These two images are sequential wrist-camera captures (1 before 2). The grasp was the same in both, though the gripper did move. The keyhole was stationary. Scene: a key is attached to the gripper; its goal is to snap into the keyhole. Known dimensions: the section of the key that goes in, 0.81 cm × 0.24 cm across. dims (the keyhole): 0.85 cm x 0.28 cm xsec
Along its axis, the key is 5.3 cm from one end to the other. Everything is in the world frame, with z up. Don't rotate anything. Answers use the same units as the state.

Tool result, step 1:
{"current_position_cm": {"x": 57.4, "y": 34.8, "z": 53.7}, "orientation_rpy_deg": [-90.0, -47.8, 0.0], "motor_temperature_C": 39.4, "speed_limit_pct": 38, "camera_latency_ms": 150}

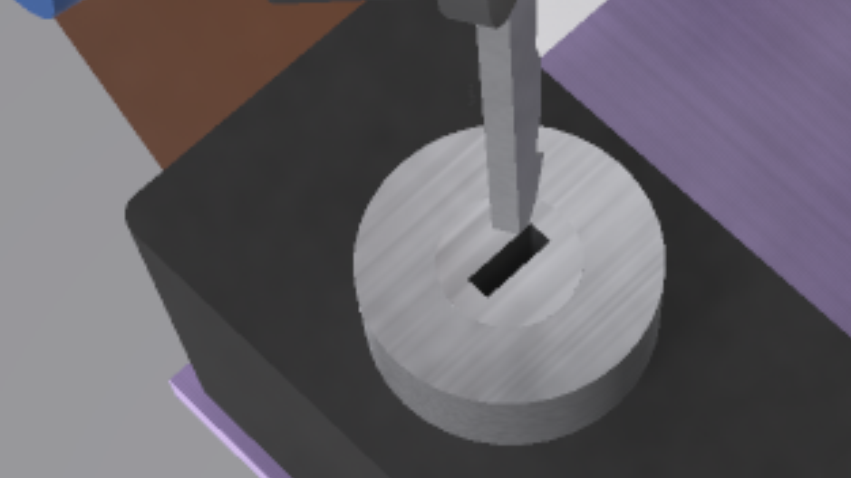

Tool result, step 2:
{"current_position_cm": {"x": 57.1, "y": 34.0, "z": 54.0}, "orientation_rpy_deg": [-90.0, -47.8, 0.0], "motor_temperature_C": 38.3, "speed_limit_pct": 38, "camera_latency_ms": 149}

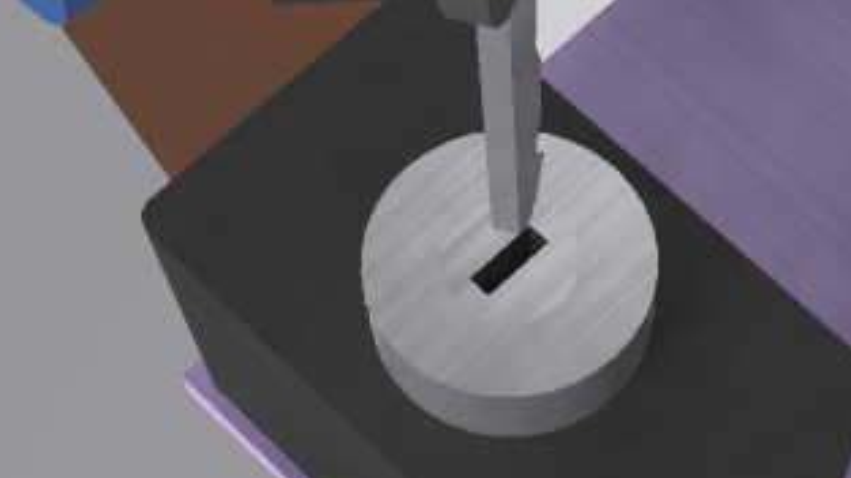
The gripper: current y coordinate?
34.0
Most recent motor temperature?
38.3 C
